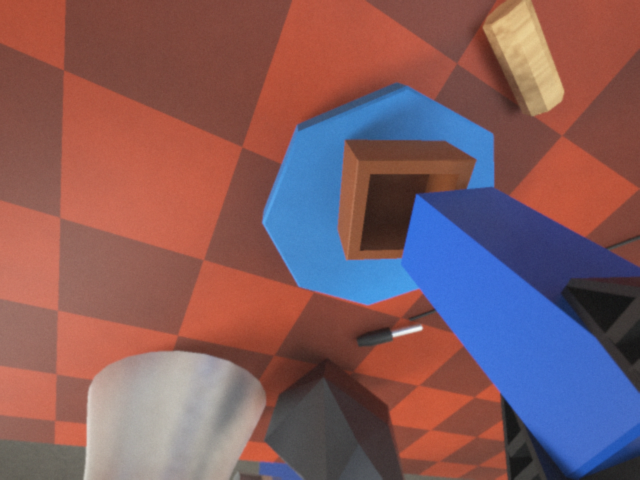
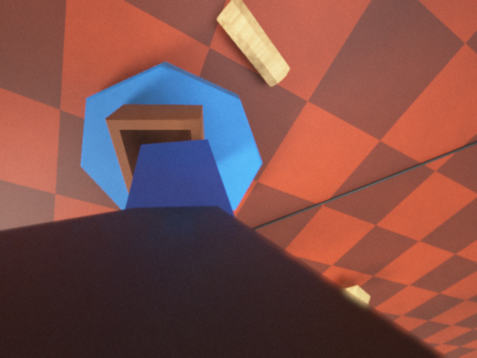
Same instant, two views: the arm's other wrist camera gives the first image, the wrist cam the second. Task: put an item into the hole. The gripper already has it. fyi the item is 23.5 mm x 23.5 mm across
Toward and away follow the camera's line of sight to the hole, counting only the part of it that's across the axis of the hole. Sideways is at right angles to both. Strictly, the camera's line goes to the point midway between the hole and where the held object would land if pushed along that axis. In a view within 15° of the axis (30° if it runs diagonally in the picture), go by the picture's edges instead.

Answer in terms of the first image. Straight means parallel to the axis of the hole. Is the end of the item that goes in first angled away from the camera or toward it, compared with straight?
toward
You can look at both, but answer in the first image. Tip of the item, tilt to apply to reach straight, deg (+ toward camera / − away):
-6.4°
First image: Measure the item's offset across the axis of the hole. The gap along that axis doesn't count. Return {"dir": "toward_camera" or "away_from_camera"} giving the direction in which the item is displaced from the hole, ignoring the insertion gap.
{"dir": "away_from_camera"}
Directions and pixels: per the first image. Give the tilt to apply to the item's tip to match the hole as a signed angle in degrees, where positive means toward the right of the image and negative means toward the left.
+6.4°
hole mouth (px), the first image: (406, 214)
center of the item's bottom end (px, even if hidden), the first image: (442, 225)
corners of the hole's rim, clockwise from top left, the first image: (370, 173), (459, 173), (435, 248), (359, 250)
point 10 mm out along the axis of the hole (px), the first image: (418, 231)
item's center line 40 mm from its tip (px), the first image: (568, 334)
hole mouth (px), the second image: (161, 160)
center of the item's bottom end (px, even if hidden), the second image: (179, 168)
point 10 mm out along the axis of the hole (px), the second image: (156, 172)
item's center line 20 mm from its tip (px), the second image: (181, 199)
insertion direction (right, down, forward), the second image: [-0.09, -0.56, 0.82]
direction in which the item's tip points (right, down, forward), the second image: [-0.25, -0.55, 0.80]
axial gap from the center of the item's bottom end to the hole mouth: 7.3 mm
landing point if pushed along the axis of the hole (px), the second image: (181, 159)
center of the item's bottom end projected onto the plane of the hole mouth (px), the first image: (432, 214)
